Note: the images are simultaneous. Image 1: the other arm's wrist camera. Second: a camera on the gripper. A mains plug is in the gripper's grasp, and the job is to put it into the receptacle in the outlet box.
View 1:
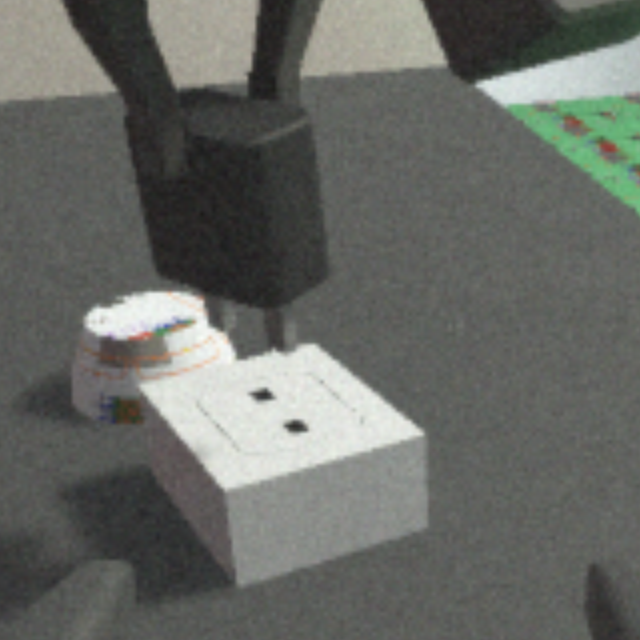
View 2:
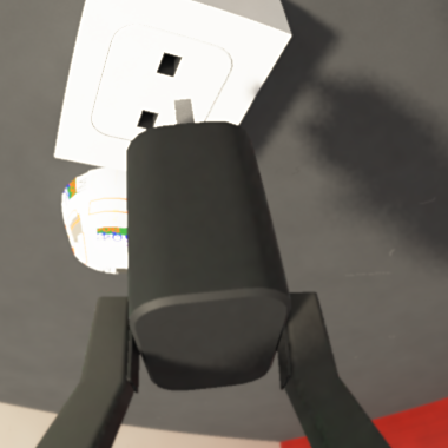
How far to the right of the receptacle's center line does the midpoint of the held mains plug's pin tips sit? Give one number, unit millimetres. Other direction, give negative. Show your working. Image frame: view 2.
Tip at (185, 142), receptacle at (157, 93)
Gap along the axis ≈ 24.1 mm
Pushed straight in, it lands at (186, 85)
Its miss has a component of 28.0 px to the right
Scale that way ≈ 3.45 px/mm
Offset = 28.0 / 3.45 = 8.1 mm
Answer: +8.1
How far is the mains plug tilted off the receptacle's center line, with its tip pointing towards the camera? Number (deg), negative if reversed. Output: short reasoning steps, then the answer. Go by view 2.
If it were straight, the mains plug would be seen about 44° from end-on
It's seen about 42° from end-on
Its rear end leans 44 - 42 = 2° nearer to the camera, so its tip points further from the camera
Answer: -2
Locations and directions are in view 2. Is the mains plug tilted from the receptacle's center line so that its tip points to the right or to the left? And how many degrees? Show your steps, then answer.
Tip at (185, 142)
50 mm back along its center line: (207, 323)
If it were straight, that would be at (183, 327)
The difference has a component of 23.1 px to the right
At about 5.25 px/mm, that's 23.1 / 5.25 = 4.4 mm
Its rear end leans asin(4.4 / 50) = 5° that way, so its tip points to the left
Answer: 5° left
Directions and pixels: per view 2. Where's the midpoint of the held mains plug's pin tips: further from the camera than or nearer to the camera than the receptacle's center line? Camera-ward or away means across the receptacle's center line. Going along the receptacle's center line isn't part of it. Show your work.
View 2: tip at (185, 142), receptacle at (157, 93)
View 1: tip at (252, 338), receptacle at (278, 410)
Let g be the gap along the axis, d the offset away from view 2's camera, and s the offset to the right in view 2
s ≈ 8.1 mm
In view 2 it looks 11.8 mm out along the axis: 0.61 g + 0.79 d - 0.04 s = 11.8
In view 1 it looks 18.3 mm out along the axis: 0.9 g + 0.36 d - 0.26 s = 18.3
Solving: g = 23.9 mm, d = -3.1 mm
Answer: Nearer
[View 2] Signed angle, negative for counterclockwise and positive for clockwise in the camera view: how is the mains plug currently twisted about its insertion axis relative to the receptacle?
-22°
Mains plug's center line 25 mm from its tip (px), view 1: (237, 245)
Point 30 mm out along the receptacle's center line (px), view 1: (267, 303)
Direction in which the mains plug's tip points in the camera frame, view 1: [0.08, 0.82, 0.57]
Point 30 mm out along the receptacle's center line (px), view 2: (151, 167)
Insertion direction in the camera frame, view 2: [-0.01, -0.87, 0.50]
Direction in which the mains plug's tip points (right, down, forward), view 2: [-0.10, -0.84, 0.53]
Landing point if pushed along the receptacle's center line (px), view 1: (262, 425)
